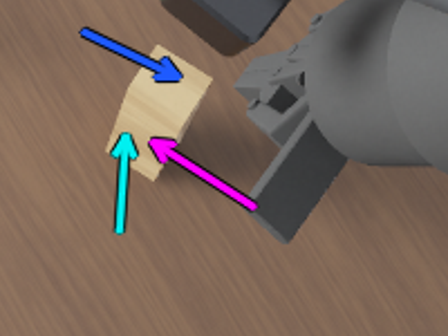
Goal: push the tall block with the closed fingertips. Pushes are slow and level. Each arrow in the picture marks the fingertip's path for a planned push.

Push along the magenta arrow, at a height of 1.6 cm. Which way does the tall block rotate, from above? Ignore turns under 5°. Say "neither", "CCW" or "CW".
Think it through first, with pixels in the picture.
The push goes from [253, 206] to [153, 142].
In the picture, it goes mostly left.
The center of mass is at [155, 117]. Projected to the push's height, it's at [146, 137].
The push's line passes through the center of mass.
Pushing left, through the center of mass, slides it with almost no turn.
Answer: neither
